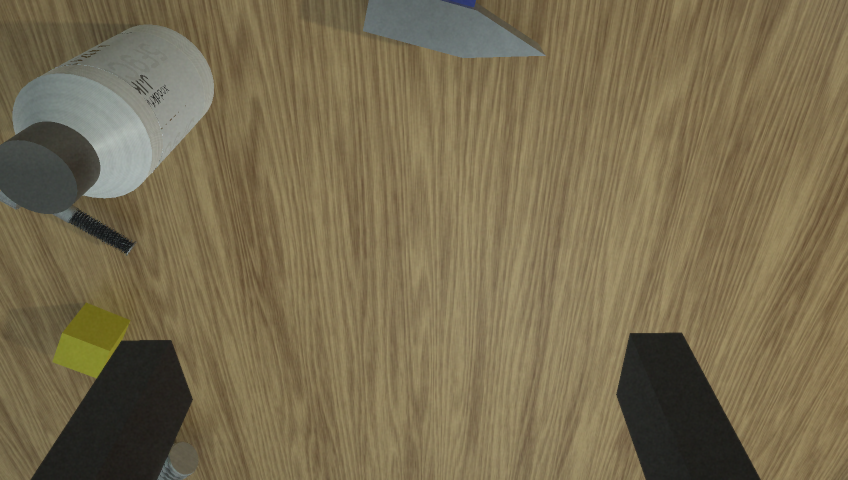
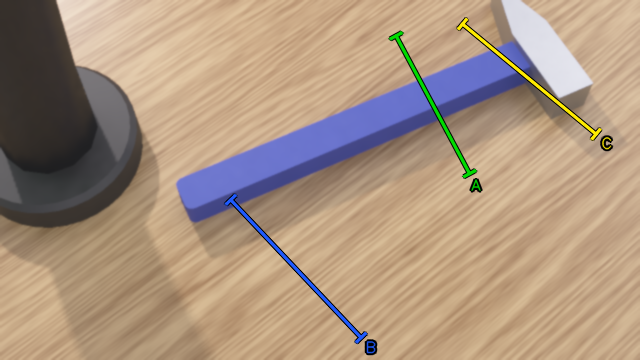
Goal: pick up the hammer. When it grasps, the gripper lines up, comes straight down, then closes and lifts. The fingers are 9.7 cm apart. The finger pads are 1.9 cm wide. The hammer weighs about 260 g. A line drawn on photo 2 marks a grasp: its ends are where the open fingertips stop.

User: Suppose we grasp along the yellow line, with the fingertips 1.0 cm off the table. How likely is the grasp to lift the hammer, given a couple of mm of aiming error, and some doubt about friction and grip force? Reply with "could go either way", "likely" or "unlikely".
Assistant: likely
